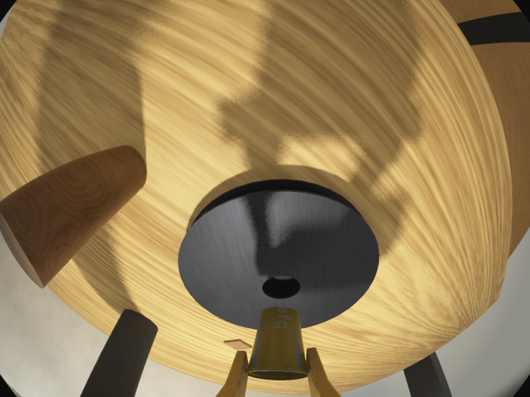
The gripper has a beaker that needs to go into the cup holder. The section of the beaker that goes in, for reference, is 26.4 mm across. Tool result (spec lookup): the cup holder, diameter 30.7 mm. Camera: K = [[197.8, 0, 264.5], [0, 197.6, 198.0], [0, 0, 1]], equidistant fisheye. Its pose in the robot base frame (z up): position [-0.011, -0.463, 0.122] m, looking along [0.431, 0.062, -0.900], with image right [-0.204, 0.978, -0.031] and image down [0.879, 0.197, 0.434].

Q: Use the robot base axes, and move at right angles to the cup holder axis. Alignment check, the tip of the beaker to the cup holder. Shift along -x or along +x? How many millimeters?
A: +x, 3.1 mm
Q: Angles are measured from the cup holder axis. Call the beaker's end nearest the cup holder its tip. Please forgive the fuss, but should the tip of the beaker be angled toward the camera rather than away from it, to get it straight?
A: No
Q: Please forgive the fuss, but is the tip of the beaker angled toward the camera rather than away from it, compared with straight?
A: Yes
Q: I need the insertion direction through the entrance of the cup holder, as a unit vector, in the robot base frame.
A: [0.00, 0.00, -1.00]
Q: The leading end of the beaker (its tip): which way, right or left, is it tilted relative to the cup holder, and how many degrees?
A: Right, 3°
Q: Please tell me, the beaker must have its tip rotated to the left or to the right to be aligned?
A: To the left.
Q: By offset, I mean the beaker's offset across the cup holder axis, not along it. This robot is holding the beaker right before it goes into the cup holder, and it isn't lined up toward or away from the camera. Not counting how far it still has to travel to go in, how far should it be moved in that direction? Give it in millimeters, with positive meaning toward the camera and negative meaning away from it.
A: -3.7 mm
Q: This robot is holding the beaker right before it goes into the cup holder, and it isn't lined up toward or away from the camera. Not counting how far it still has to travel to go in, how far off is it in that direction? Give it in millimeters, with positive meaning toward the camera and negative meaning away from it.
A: +3.7 mm
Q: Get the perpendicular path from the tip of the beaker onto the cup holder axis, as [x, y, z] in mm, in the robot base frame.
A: [3.1, 2.7, 0.0]
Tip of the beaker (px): (279, 315)
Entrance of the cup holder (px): (281, 288)
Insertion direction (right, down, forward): [0.03, -0.43, 0.90]
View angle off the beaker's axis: 63 degrees
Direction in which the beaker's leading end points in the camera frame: [0.07, -0.48, 0.87]
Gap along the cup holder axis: 28.2 mm
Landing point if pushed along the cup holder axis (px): (279, 285)
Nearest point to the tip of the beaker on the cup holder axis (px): (282, 317)
